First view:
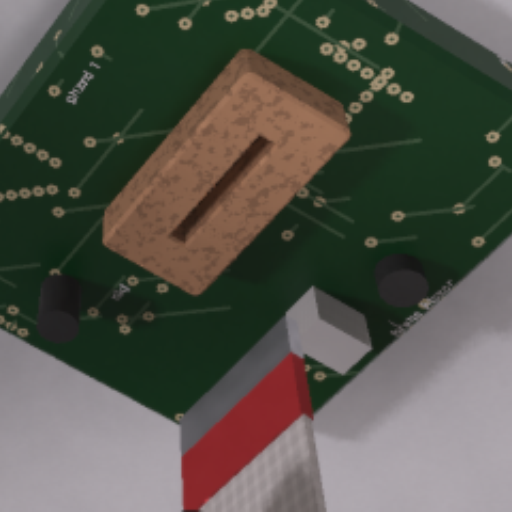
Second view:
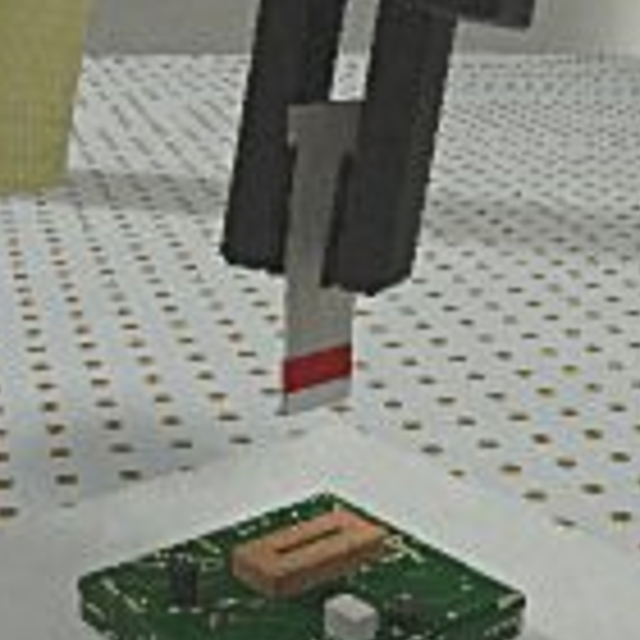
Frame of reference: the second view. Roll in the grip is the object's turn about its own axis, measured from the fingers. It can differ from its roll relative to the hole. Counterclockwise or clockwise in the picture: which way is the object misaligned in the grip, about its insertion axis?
clockwise
